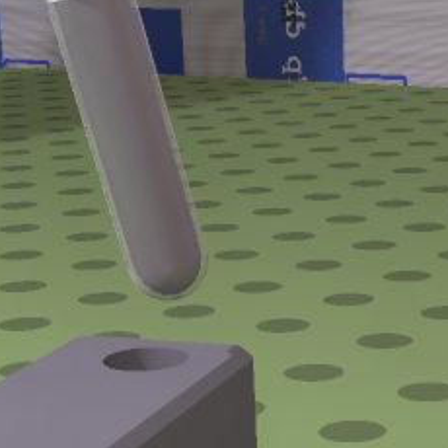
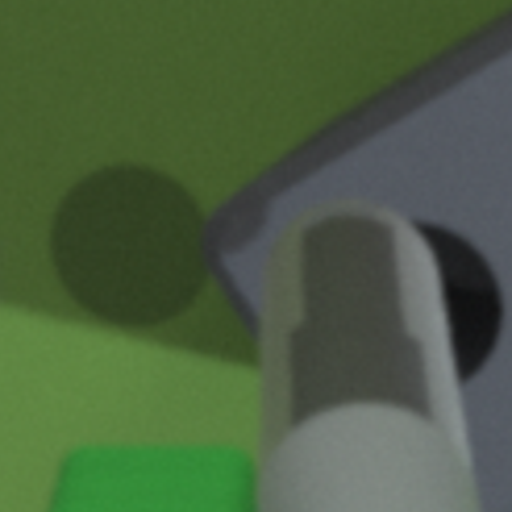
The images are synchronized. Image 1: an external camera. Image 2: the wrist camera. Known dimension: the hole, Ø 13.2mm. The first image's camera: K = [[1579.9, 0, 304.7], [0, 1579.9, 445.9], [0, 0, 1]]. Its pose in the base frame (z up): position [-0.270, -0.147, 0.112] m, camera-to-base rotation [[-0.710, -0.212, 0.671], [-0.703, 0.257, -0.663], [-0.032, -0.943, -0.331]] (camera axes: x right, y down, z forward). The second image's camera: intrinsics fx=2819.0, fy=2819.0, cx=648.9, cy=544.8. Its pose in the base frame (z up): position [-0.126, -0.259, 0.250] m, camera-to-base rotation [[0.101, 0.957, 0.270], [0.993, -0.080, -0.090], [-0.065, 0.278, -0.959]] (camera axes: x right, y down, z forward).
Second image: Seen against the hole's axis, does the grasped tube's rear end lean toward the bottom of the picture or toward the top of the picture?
Down

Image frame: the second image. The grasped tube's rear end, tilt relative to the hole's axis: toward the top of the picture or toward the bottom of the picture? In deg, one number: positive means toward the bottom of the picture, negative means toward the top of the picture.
7

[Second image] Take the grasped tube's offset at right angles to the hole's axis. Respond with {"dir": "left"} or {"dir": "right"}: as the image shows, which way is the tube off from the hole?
{"dir": "left"}

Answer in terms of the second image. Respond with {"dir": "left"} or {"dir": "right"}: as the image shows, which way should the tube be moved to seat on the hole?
{"dir": "right"}

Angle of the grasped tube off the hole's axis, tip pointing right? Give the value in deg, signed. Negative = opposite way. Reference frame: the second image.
-11

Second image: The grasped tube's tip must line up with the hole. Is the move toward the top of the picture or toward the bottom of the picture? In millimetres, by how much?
5.3 mm down
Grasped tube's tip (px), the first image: (178, 297)
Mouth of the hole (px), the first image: (145, 358)
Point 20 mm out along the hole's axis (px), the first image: (137, 229)
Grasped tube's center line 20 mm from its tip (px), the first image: (140, 168)
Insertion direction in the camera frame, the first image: [0.03, 0.94, 0.33]
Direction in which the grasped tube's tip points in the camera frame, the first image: [0.25, 0.91, 0.34]
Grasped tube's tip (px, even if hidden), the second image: (348, 262)
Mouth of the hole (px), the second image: (415, 309)
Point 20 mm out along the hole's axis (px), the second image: (372, 367)
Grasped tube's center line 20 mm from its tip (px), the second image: (355, 355)
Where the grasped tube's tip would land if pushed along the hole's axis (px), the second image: (371, 238)
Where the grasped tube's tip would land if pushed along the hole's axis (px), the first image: (182, 361)

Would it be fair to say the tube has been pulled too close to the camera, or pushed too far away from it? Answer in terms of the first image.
pulled

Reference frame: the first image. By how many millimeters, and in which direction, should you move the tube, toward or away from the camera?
2.6 mm away from the camera
